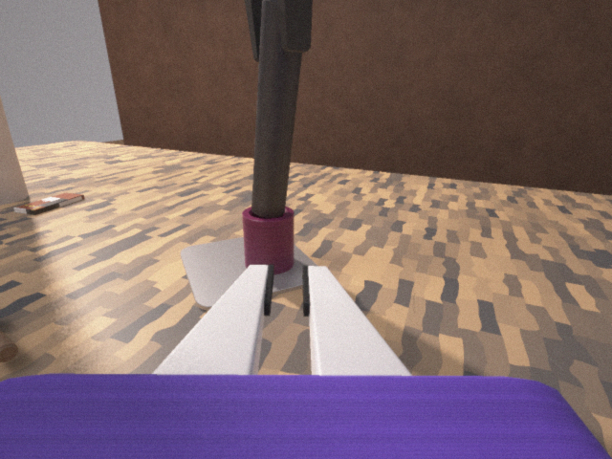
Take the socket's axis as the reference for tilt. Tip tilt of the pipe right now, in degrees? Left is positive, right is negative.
+5°
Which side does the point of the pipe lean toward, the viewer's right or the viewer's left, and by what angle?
The viewer's left, 5°
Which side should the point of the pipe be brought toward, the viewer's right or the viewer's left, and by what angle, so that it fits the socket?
The viewer's right, 5°
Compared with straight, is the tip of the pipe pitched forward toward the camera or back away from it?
The tip is pitched back away from the camera.
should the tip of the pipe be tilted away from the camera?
no
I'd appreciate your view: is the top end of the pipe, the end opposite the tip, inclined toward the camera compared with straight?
Yes
